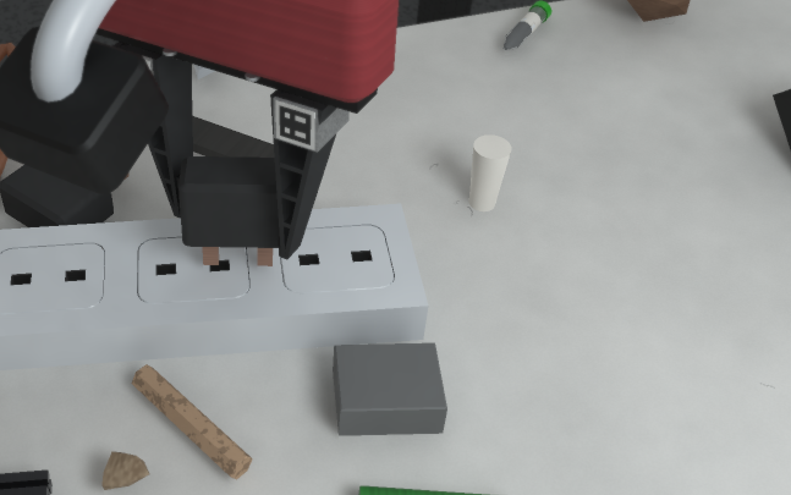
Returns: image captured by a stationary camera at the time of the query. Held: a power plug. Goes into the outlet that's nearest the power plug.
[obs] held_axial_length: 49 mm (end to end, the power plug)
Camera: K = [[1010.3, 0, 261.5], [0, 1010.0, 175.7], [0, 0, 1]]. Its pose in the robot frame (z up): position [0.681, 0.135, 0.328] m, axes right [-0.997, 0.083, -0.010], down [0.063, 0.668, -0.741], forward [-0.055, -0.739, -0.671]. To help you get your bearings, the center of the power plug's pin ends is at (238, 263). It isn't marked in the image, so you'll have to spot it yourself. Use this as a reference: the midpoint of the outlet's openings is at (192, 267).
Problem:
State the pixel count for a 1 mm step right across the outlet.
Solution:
2.4

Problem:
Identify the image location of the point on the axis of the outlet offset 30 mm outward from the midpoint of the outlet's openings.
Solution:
(188, 215)

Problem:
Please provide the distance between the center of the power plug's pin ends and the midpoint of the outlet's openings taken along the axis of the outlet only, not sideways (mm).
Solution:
3.0 mm

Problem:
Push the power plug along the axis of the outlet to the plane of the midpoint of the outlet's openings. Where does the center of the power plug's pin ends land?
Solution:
(238, 268)

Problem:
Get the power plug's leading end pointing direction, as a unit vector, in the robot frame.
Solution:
[0.01, 0.03, -1.00]

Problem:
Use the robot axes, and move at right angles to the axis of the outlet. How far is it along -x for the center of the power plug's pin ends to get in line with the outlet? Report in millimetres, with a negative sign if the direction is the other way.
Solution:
-18.6

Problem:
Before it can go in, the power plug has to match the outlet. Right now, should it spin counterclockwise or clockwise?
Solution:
counterclockwise

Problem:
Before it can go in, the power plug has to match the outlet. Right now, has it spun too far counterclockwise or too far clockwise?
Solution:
clockwise

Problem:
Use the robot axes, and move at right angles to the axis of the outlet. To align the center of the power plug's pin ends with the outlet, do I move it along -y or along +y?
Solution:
-y

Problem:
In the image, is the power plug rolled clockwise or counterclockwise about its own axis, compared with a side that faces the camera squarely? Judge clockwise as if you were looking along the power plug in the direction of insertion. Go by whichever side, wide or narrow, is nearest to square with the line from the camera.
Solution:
Clockwise

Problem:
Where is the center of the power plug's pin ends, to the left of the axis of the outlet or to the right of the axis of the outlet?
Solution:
Right

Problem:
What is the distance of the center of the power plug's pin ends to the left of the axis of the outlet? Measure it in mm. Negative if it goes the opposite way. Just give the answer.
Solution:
-18.6

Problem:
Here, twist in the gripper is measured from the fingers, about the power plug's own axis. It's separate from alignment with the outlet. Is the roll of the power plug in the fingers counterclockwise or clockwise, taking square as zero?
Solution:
Counterclockwise
